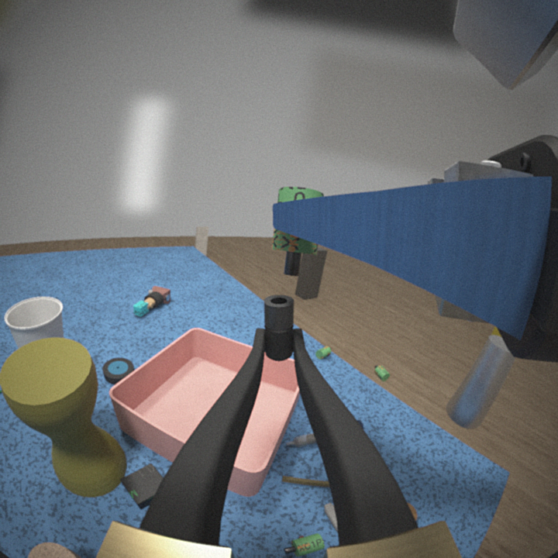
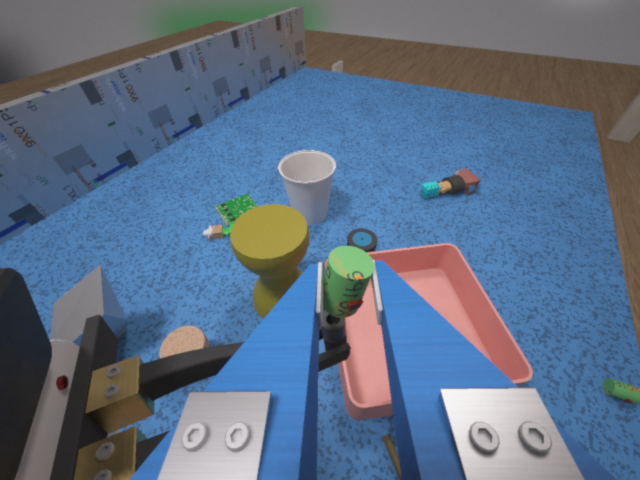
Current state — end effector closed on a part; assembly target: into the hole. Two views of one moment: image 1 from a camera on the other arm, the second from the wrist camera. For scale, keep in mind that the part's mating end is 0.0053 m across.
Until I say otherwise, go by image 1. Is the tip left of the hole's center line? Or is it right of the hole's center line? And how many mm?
4.3 mm right

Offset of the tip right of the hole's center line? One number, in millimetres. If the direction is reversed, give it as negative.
4.3

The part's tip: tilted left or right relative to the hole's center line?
left

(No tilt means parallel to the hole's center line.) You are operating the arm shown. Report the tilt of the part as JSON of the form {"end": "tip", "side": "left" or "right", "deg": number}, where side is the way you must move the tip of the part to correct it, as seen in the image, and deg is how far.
{"end": "tip", "side": "right", "deg": 6.7}

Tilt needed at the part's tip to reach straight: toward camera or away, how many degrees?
Away, 12.7°

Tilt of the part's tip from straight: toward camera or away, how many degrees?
Toward, 12.7°

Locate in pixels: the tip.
(291, 275)

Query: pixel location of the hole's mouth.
(278, 300)

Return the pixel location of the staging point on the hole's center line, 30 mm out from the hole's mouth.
(278, 216)

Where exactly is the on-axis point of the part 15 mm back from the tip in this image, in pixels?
(296, 232)

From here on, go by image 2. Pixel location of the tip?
(335, 312)

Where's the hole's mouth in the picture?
(332, 318)

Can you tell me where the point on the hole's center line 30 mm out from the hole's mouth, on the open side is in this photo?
(327, 270)

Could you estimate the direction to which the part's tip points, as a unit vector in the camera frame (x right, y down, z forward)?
[-0.15, 0.75, 0.64]

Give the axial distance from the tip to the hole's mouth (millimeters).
9.8

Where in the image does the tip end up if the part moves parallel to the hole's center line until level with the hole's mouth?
(337, 326)

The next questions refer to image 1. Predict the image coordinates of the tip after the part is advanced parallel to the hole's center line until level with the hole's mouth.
(290, 300)
